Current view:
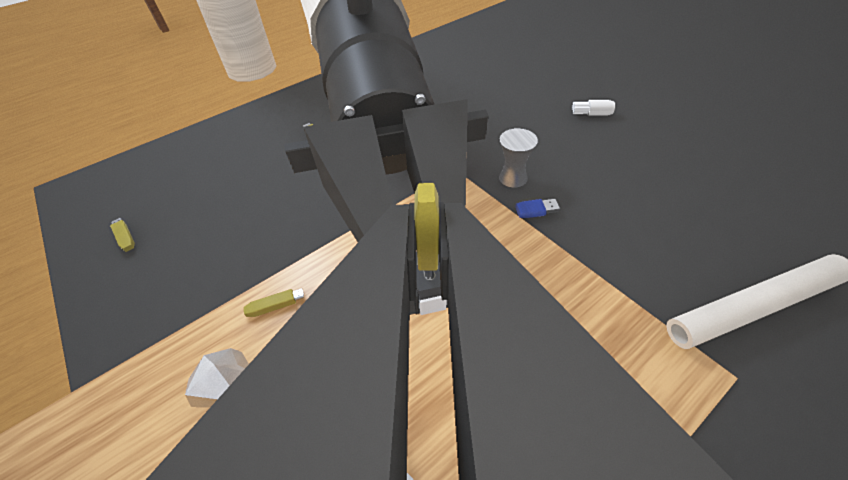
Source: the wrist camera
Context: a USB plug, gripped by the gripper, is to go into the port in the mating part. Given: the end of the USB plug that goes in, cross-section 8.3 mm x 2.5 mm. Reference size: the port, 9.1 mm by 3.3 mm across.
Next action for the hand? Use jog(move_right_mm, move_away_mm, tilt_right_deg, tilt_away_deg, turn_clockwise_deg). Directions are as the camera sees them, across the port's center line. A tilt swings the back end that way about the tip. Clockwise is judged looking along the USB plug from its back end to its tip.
jog(0.0, -0.1, 0, 0, -12)

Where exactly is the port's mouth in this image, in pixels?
(428, 268)

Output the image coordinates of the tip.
(428, 268)

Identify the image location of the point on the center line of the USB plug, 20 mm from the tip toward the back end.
(427, 238)

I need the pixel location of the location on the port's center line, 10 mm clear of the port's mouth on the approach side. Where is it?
(427, 254)

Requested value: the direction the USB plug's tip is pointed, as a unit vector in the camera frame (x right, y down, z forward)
[0.02, 0.54, 0.84]

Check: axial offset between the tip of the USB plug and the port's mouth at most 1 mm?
Yes

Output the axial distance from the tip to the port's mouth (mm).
0.2

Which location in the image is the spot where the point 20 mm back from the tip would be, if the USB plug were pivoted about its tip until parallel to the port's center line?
(427, 238)

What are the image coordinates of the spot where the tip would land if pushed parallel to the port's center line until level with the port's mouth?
(428, 268)
